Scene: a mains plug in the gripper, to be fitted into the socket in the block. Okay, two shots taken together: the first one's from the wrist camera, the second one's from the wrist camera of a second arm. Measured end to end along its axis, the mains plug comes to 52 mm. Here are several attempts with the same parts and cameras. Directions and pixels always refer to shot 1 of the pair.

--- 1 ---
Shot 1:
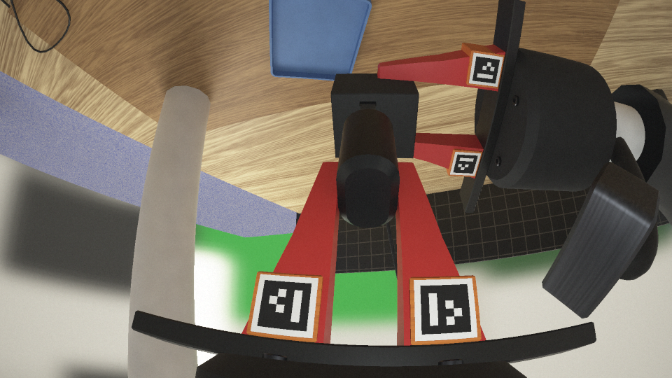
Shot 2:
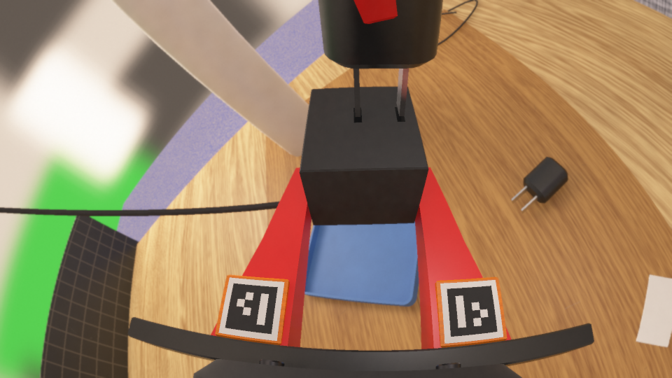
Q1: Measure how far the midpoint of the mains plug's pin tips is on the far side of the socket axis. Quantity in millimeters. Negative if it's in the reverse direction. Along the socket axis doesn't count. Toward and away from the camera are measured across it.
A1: 0.0
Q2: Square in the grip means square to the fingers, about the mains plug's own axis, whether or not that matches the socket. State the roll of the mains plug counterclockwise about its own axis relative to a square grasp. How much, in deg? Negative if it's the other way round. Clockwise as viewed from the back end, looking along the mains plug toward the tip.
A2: 0
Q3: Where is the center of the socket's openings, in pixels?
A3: (367, 117)

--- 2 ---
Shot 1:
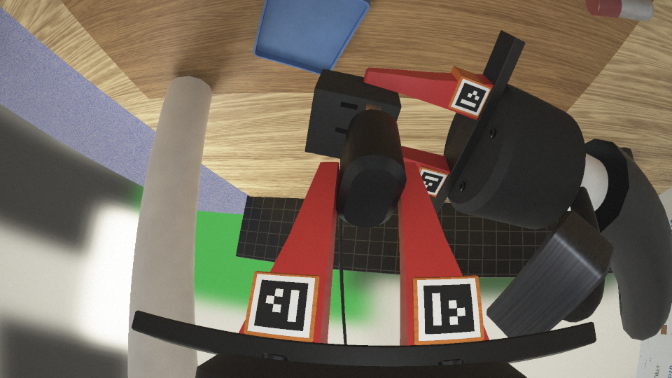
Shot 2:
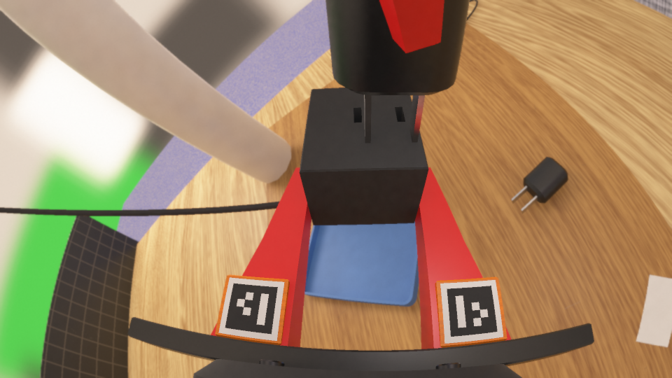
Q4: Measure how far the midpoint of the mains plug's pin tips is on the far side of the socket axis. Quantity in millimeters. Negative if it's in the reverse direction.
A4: -0.8
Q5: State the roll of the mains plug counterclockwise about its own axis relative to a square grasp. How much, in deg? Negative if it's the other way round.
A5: -15
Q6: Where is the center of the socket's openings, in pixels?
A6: (346, 118)

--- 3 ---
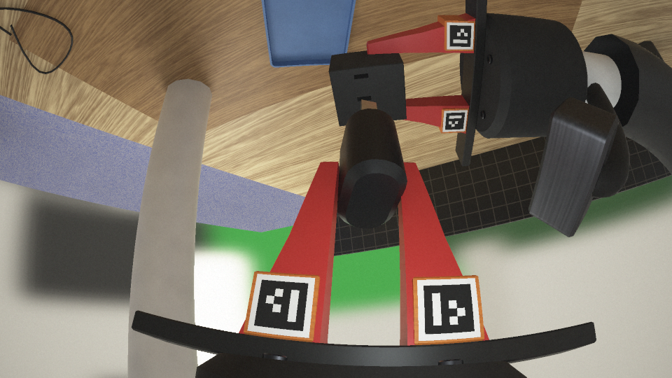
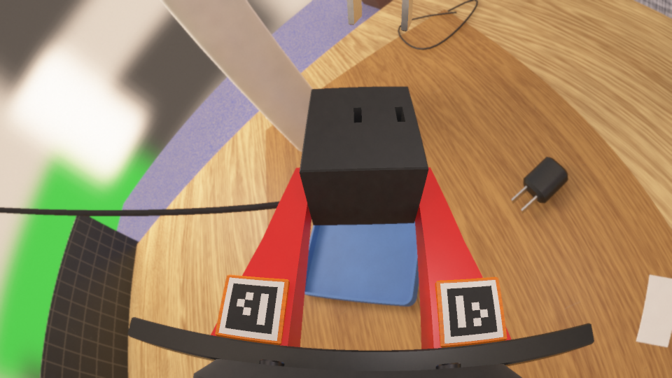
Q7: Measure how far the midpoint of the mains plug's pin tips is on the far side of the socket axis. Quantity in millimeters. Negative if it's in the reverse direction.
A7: 0.0
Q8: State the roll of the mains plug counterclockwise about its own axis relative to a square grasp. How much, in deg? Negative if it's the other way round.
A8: -14
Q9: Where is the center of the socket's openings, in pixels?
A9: (362, 87)

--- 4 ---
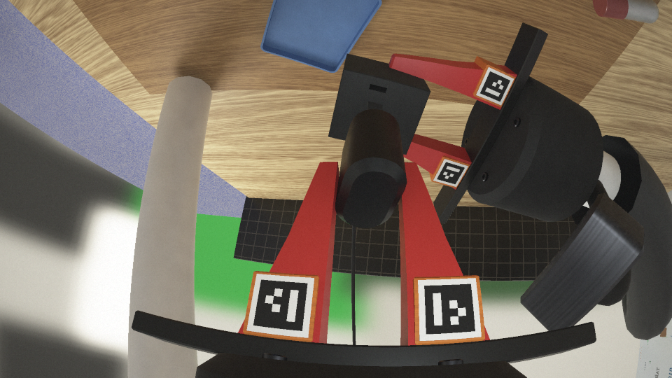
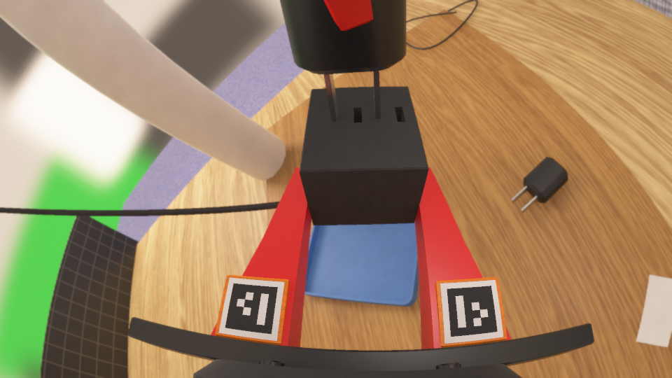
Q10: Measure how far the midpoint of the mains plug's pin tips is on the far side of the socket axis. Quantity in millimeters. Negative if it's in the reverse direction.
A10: +6.5
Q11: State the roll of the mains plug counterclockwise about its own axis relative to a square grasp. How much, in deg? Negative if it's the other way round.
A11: -17
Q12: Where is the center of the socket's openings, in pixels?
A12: (374, 102)
